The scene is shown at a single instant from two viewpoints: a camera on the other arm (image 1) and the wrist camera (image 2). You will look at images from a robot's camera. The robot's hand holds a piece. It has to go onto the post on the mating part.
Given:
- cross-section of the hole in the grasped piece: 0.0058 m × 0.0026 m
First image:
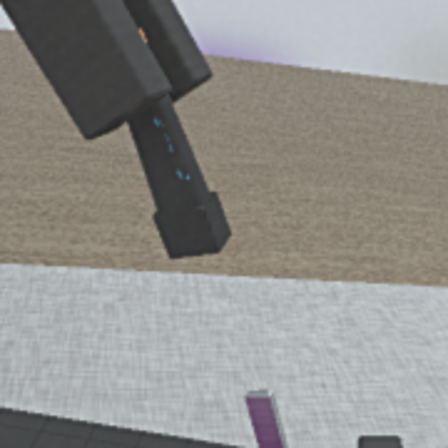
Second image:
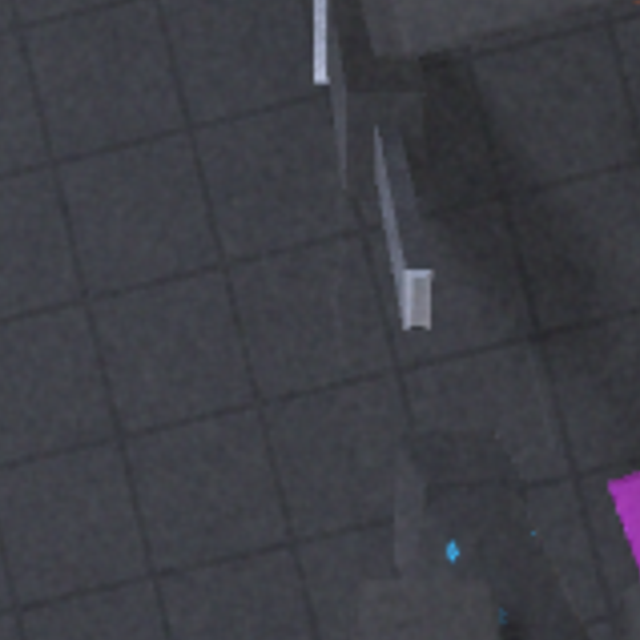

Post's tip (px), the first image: (258, 391)
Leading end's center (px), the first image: (201, 247)
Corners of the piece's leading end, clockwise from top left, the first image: (183, 241), (233, 235), (220, 254), (168, 260)
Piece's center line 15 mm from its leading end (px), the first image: (171, 168)
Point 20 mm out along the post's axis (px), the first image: (232, 296)
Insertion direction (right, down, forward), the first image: [0.22, 0.89, 0.41]
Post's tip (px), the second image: (418, 301)
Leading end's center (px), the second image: (442, 495)
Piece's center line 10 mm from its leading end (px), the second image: (478, 560)
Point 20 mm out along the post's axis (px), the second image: (437, 395)
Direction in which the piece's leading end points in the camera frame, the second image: [-0.07, -0.35, 0.94]
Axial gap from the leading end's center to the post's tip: 29.6 mm
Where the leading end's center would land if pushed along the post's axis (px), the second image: (413, 343)
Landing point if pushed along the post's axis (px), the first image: (241, 391)
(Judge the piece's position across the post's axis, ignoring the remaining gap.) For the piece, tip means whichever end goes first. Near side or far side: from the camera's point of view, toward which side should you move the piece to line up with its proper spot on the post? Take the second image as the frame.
Near side
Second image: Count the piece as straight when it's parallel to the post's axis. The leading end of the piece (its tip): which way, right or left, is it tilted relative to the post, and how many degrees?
Left, 8.7°
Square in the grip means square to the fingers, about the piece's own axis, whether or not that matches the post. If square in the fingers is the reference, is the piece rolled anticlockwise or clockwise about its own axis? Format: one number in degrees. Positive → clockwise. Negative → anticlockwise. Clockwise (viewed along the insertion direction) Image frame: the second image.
0.0
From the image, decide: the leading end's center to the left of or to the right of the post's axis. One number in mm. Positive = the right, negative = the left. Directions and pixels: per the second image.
-1.0
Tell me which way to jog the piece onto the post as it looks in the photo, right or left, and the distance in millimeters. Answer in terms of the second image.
Right, 1.0 millimeters
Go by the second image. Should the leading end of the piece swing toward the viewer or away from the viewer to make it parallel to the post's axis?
Away
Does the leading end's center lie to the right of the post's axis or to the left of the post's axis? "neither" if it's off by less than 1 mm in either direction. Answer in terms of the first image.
Left
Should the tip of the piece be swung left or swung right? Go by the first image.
It should be swung left.
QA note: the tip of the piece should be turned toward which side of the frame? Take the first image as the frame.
Left
